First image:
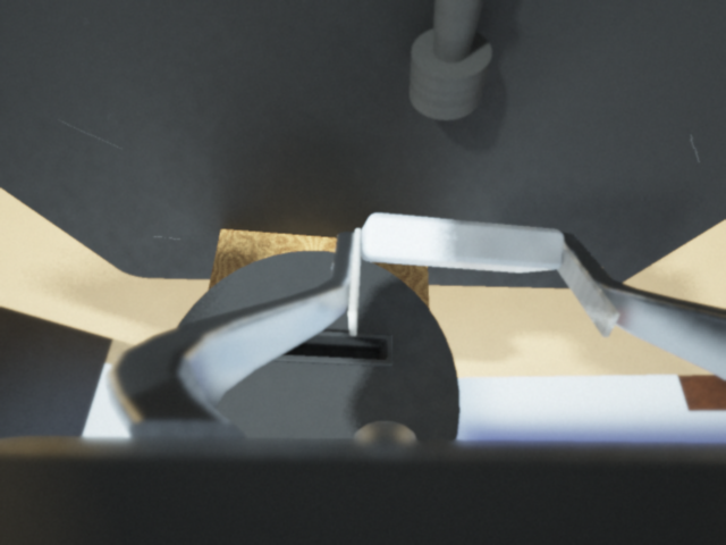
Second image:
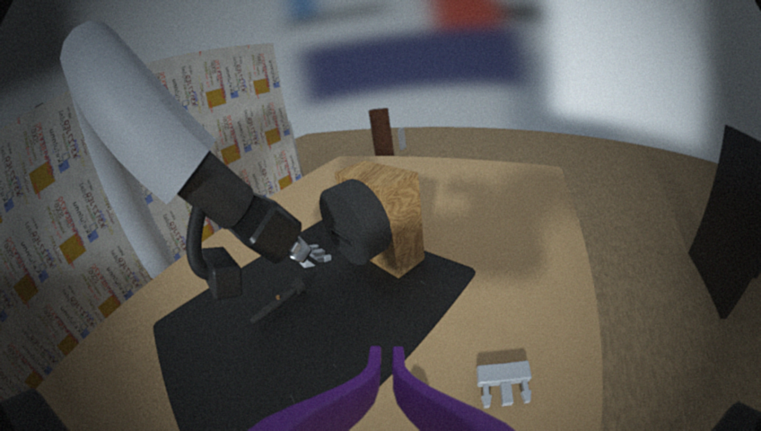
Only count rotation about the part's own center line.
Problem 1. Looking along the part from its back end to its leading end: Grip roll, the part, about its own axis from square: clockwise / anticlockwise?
Clockwise
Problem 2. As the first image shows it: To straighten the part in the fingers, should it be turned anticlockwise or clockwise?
Anticlockwise
